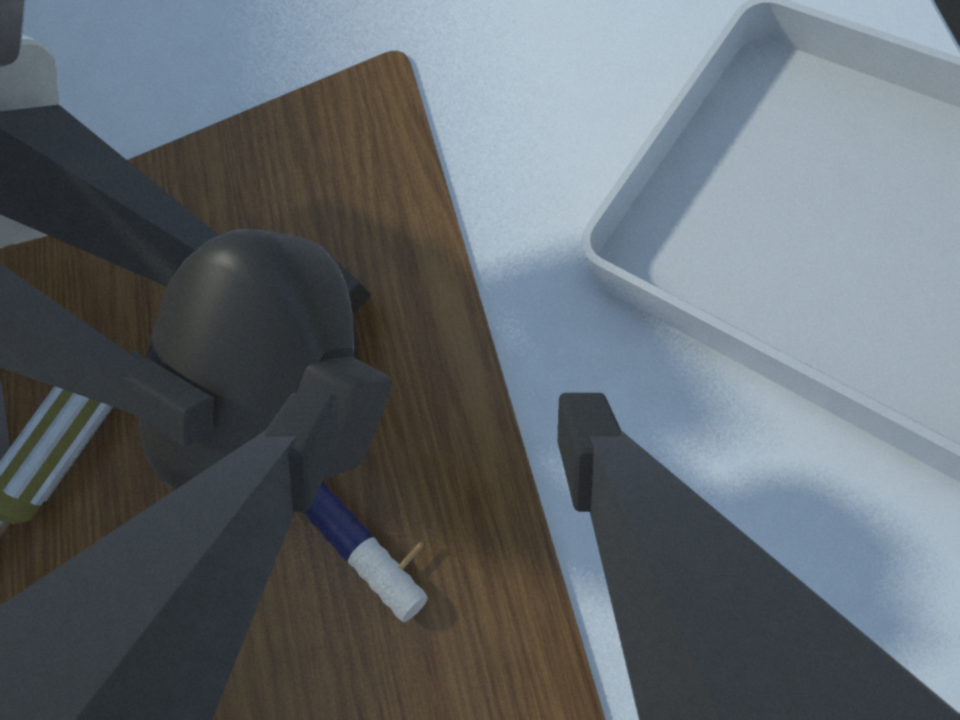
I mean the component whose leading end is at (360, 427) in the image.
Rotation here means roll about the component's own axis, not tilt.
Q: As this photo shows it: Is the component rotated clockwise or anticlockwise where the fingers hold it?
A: clockwise
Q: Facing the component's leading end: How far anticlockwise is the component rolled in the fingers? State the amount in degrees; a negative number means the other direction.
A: -21.2
